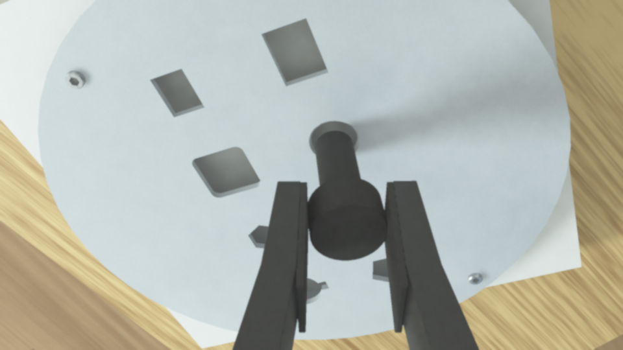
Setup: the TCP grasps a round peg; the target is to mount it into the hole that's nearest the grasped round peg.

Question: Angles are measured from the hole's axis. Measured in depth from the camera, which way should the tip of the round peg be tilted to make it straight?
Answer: Toward the camera
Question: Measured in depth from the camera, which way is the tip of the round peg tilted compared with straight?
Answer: Away from the camera
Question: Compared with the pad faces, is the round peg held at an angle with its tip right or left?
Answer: Left
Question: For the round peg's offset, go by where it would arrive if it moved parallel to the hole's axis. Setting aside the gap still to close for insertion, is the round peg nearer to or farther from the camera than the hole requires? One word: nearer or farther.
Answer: farther
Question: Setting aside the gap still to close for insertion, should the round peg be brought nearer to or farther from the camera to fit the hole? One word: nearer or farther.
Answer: nearer
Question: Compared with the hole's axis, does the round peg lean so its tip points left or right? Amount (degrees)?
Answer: Left, 4.8°
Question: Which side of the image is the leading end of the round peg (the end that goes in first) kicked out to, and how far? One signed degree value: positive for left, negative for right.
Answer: 4.8°
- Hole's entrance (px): (334, 141)
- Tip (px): (334, 146)
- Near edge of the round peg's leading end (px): (333, 130)
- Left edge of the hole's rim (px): (311, 142)
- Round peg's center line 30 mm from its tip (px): (344, 209)
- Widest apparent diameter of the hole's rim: 47 px
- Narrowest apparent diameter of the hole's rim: 37 px
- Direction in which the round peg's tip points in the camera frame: [-0.07, -0.60, 0.80]
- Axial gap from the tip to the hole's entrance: 2 mm
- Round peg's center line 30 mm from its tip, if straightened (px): (335, 213)
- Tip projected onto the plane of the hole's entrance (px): (333, 143)
